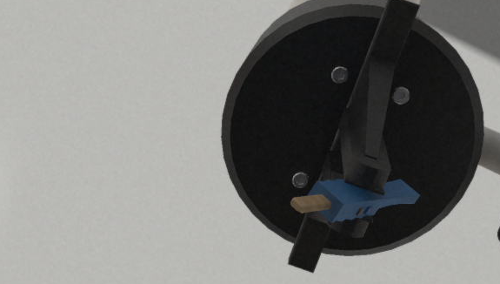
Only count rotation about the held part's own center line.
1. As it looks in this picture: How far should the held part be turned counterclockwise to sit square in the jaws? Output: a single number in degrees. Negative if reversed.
13
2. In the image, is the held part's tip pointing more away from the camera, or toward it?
Toward
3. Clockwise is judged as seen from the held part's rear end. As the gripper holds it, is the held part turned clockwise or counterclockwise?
Counterclockwise
